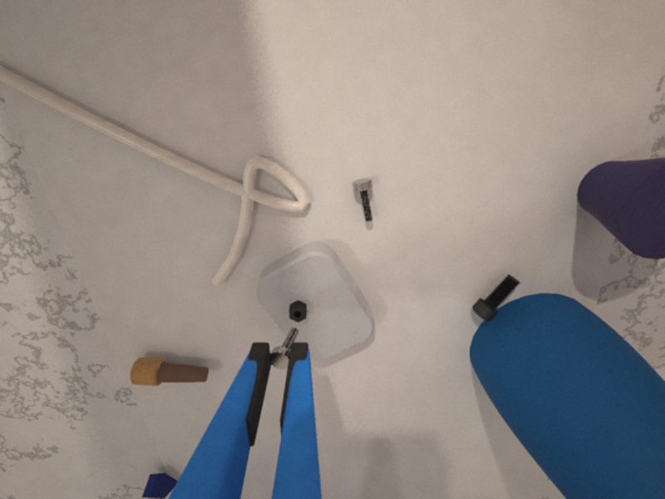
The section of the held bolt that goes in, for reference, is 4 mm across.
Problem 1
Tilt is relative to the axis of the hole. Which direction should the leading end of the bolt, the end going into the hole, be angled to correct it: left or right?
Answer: left

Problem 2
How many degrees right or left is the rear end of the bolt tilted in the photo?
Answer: 13° left.

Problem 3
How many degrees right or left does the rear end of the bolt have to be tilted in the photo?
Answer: 13° right.

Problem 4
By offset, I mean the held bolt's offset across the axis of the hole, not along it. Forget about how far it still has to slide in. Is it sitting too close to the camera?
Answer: Yes

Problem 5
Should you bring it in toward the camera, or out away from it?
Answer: Out away from it

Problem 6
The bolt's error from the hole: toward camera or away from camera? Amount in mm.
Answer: Toward camera, 2.0 mm.
